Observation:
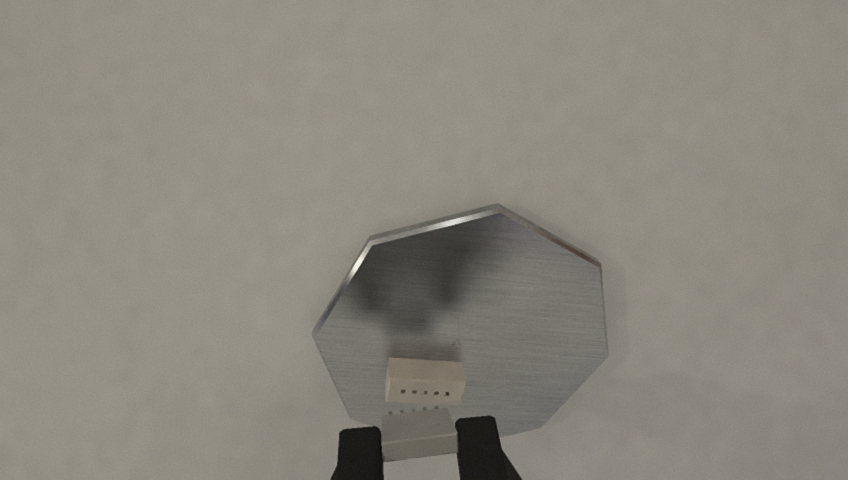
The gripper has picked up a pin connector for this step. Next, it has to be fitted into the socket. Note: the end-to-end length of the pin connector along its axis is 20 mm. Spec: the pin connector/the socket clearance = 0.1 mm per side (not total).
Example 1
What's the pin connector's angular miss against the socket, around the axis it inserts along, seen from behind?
11 degrees counterclockwise
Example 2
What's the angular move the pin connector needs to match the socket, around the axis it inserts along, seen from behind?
11 degrees clockwise
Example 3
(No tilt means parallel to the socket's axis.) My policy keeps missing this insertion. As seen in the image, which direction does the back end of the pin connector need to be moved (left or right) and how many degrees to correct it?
Left, 3 degrees
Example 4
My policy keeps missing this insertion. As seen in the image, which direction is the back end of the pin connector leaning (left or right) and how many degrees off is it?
Right, 3 degrees
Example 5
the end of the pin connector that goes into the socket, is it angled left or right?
left
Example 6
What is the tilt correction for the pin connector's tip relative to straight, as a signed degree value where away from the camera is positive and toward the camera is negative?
-29°
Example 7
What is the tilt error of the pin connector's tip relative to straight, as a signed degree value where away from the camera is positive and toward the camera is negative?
+29°
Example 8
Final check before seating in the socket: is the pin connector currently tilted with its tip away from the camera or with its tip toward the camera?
It is tilted with its tip 29° away from the camera.
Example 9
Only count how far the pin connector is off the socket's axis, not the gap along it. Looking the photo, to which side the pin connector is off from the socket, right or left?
Left
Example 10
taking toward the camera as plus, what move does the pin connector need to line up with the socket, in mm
+1.6 mm
